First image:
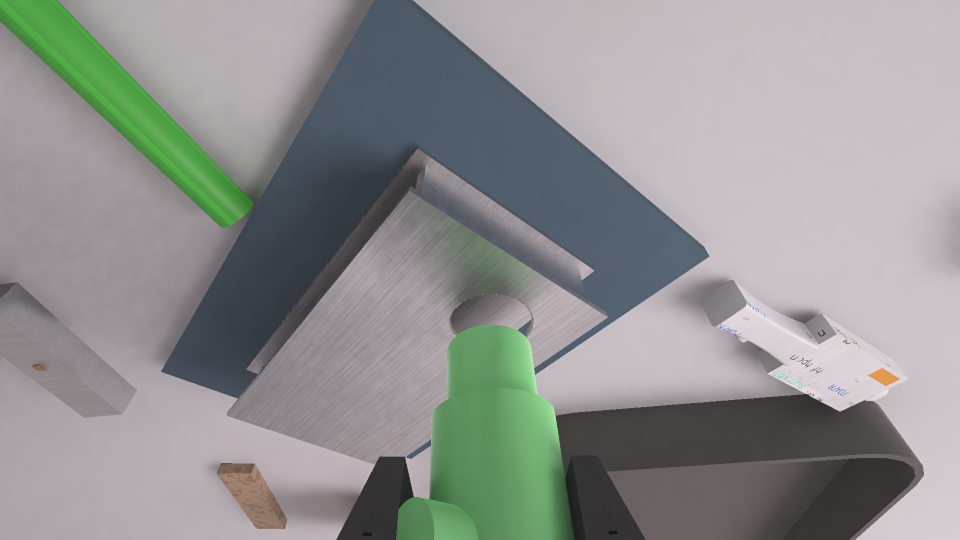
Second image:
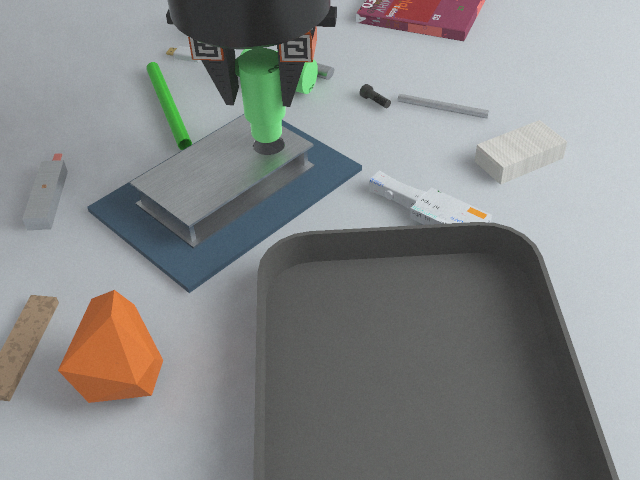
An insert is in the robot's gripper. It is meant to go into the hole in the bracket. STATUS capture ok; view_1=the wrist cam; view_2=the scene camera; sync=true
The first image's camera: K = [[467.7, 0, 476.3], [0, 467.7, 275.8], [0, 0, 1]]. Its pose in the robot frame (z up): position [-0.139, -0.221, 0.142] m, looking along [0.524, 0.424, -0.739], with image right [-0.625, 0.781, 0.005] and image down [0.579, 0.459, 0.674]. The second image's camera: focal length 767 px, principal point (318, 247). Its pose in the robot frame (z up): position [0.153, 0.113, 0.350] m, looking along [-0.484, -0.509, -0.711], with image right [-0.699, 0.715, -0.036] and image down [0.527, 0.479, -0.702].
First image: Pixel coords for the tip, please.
(488, 348)
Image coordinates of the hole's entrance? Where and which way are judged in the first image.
(491, 324)
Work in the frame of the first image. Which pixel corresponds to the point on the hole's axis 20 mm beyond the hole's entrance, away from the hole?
(494, 400)
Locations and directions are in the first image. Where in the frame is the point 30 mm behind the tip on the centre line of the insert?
(497, 495)
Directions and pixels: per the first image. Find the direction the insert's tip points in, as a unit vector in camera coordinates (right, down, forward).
[-0.03, -0.74, 0.67]
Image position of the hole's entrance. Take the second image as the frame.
(268, 144)
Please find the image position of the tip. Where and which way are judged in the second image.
(266, 132)
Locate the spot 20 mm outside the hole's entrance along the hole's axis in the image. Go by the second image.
(266, 117)
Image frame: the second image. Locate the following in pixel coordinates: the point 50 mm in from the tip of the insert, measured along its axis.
(260, 63)
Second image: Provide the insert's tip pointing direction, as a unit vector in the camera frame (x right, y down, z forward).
[0.02, 0.63, 0.78]
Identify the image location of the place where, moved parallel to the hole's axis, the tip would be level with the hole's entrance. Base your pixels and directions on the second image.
(267, 143)
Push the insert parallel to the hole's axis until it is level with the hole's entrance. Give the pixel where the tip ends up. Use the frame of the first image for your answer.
(488, 321)
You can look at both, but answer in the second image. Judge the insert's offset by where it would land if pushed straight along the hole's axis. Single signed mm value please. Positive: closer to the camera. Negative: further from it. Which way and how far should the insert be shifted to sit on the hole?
1.2
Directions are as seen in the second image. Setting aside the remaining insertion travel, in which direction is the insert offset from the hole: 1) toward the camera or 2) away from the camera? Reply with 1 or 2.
2
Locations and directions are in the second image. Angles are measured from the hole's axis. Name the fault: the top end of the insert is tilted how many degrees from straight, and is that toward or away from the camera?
6 degrees toward the camera
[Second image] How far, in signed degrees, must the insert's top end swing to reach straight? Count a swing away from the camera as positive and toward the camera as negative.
+6°
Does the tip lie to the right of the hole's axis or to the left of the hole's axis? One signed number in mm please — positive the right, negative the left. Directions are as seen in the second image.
-0.5
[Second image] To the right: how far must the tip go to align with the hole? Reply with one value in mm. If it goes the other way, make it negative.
+0.5
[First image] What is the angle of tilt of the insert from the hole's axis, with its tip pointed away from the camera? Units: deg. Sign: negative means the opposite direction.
-6
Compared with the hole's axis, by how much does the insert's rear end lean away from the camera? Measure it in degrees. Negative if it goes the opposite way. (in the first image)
+6
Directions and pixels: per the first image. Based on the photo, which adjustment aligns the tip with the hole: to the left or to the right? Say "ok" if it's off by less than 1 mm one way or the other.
ok
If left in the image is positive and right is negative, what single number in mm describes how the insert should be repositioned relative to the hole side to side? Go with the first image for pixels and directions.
-0.7 mm
